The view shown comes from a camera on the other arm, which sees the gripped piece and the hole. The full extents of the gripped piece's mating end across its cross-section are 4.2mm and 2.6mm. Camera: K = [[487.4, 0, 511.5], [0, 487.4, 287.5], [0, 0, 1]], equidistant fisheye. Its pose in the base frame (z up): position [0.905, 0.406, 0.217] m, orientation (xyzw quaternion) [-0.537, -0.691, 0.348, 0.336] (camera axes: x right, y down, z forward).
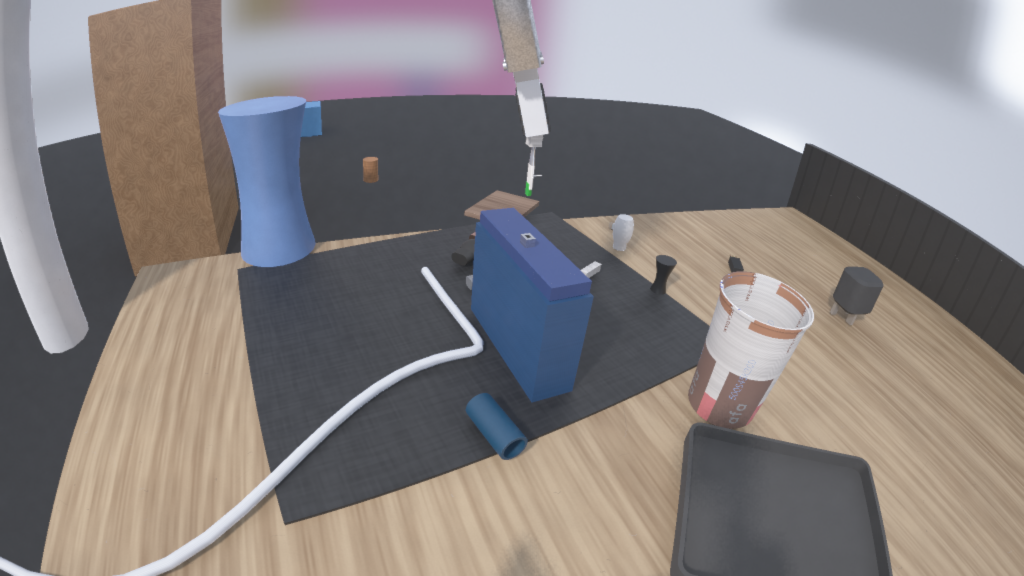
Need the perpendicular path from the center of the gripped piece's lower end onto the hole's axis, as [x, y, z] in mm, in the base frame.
[1.9, 3.0, 0.0]

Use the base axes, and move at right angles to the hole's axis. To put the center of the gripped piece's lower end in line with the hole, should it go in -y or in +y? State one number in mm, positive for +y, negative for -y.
3.0

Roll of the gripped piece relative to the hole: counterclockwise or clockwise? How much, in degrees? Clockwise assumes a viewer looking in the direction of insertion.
Can't tell exactly from this view: somewhere between 27° clockwise and 38° counterclockwise. A closer look or another angle would help.

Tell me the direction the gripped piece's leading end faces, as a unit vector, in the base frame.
[-0.03, 0.00, -1.00]
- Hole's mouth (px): [528, 236]
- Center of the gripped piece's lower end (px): [528, 194]
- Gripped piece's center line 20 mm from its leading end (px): [531, 162]
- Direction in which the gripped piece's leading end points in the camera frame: [-0.08, 0.82, 0.56]
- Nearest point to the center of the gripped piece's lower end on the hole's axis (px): [532, 196]
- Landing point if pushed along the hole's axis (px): [523, 234]
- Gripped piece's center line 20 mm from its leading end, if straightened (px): [532, 162]
